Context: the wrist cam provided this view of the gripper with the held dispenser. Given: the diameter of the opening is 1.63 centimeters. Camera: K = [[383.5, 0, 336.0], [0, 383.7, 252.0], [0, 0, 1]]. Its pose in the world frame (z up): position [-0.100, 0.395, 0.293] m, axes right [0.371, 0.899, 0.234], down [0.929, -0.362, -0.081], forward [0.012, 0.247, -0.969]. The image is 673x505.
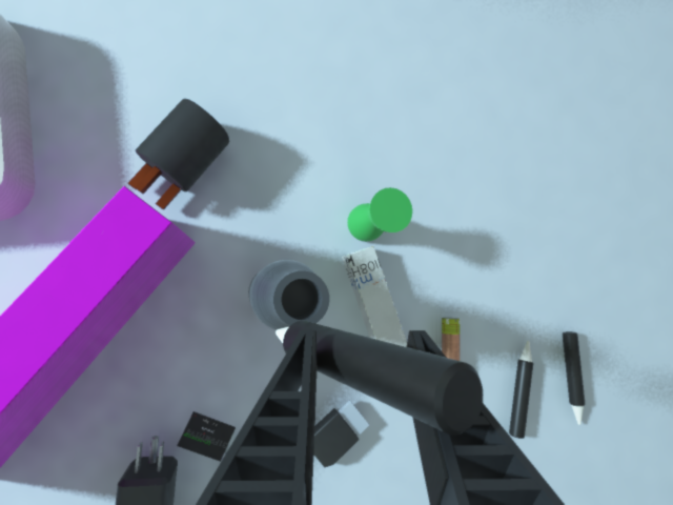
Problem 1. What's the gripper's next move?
Swing the held dispenser's back end 18.0° to the left and 2.1° toward the top of the picture, pivoting on its tip. Move the held dispenser 10.6 mm to the right and 10.6 mm toward the top of the picture. Then push it straight in.

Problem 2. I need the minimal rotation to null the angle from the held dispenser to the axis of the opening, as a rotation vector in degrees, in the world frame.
[16, -9, 0]

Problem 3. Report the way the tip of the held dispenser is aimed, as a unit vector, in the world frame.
[-0.15, -0.27, -0.95]

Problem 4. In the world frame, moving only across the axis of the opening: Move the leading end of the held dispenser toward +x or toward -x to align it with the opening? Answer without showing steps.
-x

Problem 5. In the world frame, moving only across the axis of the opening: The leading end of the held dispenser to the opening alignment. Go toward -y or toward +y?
+y

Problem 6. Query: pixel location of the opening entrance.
[302, 299]

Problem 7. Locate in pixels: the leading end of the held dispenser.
[278, 332]

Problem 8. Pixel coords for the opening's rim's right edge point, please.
[322, 298]

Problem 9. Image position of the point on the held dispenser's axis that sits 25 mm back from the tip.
[312, 344]

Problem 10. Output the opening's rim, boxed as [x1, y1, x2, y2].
[281, 278, 322, 319]

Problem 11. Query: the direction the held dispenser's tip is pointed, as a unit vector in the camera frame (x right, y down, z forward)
[-0.52, 0.03, 0.85]

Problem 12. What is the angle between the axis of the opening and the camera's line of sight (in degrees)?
8.7

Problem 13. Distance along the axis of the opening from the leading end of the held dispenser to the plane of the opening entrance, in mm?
Unclear when looking along the axis: probably 9 to 26 mm. A side view would help.

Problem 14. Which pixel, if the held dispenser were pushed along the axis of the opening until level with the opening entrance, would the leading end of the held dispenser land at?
[274, 327]

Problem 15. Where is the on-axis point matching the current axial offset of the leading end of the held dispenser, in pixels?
[308, 300]

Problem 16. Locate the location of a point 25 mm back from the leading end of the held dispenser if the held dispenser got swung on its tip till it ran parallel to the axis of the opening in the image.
[286, 343]
